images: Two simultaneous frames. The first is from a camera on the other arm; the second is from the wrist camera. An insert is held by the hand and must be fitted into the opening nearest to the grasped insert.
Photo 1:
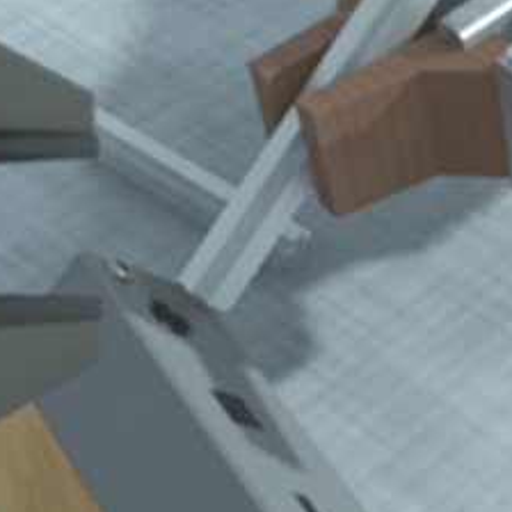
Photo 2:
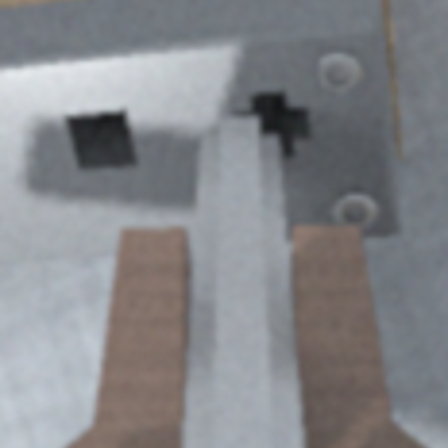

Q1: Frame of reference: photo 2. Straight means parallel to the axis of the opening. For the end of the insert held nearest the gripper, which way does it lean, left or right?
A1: right
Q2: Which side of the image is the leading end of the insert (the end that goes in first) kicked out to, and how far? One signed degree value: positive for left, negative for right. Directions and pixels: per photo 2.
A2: 6.6°
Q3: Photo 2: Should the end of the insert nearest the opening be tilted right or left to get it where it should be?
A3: right
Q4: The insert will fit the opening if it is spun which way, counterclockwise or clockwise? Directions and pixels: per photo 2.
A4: counterclockwise
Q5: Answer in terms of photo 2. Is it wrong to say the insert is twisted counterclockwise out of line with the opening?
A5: Yes
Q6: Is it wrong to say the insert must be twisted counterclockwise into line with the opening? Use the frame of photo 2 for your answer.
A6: No
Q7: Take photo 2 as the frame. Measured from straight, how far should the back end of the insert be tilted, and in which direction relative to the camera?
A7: 2.1°, away from the camera
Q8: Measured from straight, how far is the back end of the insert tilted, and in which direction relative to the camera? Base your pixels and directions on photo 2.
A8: 2.1°, toward the camera
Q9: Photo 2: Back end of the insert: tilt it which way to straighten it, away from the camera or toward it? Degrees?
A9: Away from the camera, 2.1°
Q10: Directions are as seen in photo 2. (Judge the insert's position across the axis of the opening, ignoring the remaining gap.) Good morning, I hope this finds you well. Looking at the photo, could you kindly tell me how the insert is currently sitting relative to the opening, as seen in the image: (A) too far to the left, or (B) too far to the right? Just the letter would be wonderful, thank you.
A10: A
